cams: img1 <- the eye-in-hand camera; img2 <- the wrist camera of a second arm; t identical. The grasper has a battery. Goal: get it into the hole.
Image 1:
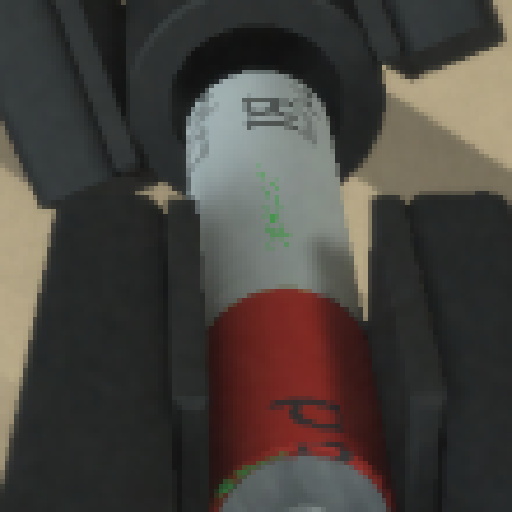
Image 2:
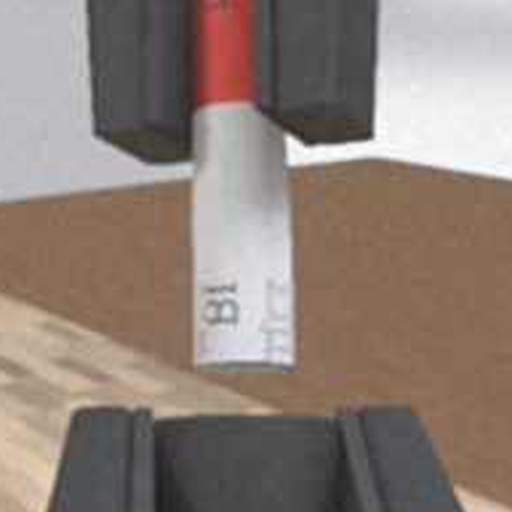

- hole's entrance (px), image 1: (256, 104)
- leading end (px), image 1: (257, 133)
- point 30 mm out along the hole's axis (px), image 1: (283, 334)
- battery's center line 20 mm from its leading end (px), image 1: (275, 285)
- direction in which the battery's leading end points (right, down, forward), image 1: [-0.01, -0.32, 0.95]
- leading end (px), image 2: (244, 369)
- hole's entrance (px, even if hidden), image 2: (244, 419)
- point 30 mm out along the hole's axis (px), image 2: (239, 146)
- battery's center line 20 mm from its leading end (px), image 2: (240, 187)
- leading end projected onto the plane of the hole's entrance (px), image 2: (245, 418)
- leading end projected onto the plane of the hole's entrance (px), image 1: (253, 99)
